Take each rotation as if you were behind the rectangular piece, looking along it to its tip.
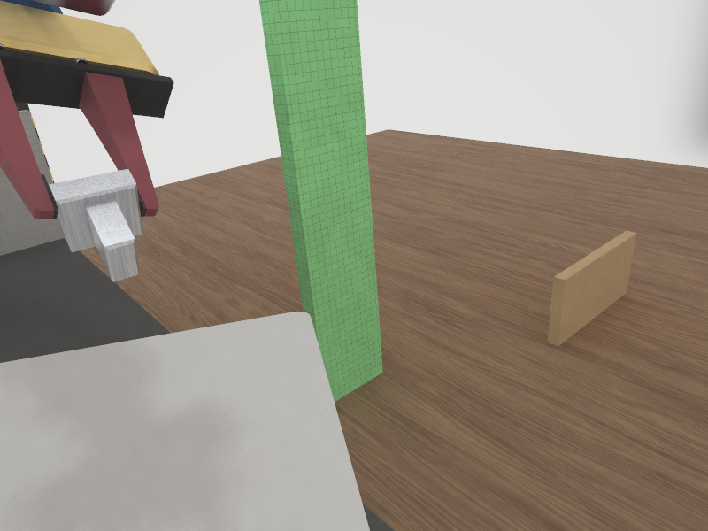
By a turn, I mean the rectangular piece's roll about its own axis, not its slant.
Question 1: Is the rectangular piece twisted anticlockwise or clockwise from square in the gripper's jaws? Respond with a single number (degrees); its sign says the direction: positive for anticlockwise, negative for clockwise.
-18

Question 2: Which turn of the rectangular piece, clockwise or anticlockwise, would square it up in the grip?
Anticlockwise
